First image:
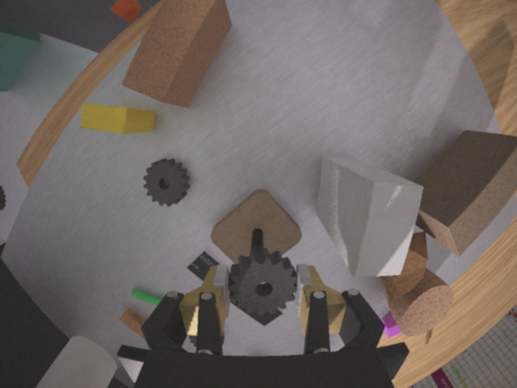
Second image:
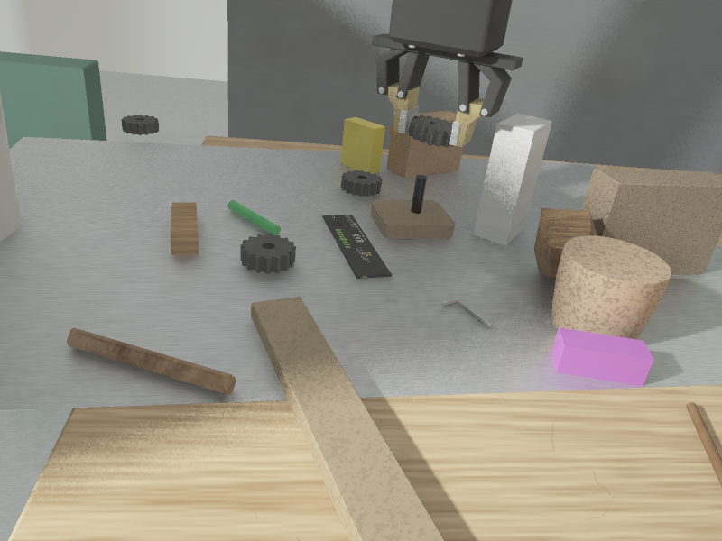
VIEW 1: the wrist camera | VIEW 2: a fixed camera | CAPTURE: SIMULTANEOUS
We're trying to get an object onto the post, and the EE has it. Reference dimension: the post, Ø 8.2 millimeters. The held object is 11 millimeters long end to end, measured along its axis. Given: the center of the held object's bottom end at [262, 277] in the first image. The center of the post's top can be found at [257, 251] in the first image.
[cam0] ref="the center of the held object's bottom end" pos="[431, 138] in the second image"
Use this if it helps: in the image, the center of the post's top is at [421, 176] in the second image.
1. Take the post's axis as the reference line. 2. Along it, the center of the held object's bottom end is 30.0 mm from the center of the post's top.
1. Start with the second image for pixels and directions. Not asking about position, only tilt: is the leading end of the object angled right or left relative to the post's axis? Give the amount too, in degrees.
left, 4.9°
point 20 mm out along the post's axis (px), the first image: [256, 268]
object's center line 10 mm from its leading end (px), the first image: [263, 288]
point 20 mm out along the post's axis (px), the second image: [425, 150]
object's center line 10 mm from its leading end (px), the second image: [435, 124]
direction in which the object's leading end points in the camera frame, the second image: [-0.18, 0.84, 0.51]
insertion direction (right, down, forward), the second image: [-0.10, 0.87, 0.48]
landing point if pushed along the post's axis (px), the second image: [425, 177]
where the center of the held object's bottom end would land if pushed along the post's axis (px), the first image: [261, 250]
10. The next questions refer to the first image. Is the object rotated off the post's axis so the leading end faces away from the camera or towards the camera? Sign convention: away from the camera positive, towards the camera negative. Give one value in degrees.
0.2
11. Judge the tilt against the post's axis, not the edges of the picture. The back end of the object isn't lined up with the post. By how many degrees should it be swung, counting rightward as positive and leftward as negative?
-5.1°
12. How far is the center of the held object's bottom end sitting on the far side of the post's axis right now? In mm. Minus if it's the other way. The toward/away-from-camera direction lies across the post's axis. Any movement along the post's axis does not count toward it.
-0.9
